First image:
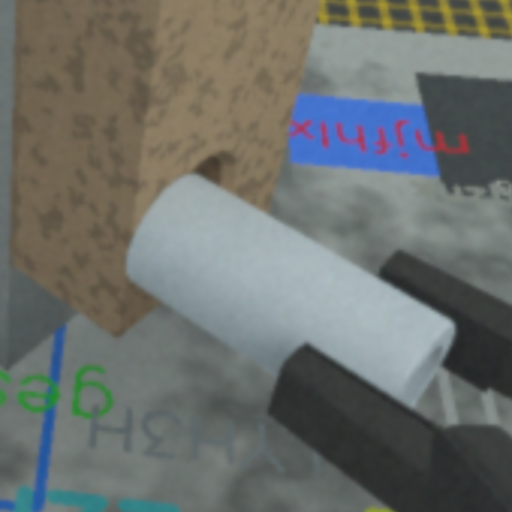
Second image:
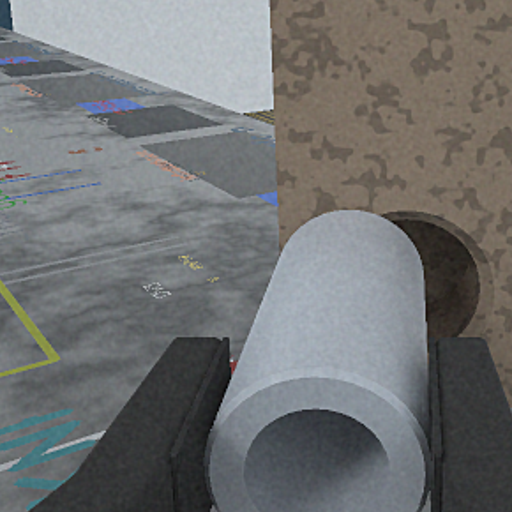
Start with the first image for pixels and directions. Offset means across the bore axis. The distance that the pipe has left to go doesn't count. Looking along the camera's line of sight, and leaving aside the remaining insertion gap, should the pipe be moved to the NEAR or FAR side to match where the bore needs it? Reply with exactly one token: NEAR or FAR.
FAR
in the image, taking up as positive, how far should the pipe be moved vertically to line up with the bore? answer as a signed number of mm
+5 mm
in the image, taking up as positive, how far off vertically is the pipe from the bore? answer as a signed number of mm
-5 mm
